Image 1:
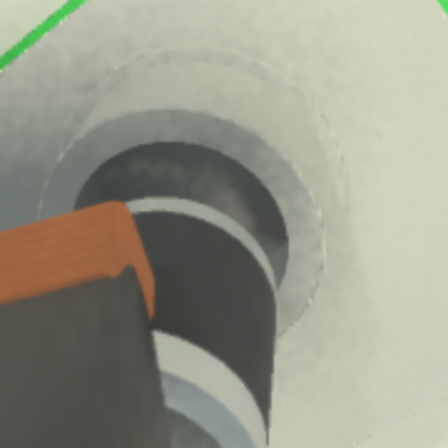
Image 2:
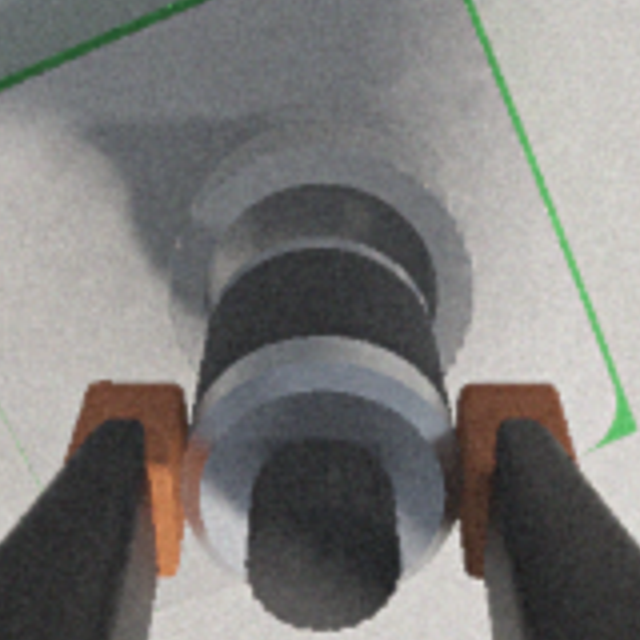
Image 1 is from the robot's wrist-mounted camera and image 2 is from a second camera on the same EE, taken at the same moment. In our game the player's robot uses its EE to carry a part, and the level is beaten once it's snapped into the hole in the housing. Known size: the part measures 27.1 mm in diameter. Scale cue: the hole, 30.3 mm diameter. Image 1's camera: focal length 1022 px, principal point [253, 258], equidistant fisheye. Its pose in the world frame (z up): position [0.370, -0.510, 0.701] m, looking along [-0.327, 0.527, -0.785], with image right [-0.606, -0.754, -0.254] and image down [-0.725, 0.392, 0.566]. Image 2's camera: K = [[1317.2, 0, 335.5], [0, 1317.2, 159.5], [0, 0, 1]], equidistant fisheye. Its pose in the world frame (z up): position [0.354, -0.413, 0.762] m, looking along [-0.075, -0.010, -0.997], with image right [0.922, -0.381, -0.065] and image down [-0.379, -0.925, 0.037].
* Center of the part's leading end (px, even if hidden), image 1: [169, 289]
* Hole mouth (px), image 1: [177, 244]
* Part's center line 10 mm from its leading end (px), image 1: [159, 330]
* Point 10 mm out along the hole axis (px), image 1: [163, 281]
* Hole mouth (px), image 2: [321, 297]
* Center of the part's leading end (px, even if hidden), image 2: [319, 337]
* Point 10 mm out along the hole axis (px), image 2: [320, 321]
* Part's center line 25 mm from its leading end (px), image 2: [321, 431]
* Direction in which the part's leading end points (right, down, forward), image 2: [-0.02, -0.27, 0.96]
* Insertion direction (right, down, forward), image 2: [0.00, -0.20, 0.98]
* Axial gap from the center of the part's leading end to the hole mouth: 12.2 mm
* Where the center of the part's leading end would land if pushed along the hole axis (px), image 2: [320, 306]
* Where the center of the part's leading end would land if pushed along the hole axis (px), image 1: [186, 243]
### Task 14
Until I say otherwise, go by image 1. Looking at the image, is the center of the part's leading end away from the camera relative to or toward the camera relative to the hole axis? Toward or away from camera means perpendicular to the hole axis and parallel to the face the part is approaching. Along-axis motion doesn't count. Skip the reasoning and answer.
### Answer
Toward
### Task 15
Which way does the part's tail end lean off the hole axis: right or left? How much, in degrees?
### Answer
2.8° right
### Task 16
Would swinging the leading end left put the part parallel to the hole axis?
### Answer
No
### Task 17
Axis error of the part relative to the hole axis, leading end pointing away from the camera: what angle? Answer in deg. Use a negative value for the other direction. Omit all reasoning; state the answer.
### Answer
2.9
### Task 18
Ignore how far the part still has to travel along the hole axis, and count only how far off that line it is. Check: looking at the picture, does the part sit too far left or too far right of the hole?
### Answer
Too far right
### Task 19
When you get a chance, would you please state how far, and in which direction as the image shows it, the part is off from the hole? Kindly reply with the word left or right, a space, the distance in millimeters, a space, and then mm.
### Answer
right 1.1 mm
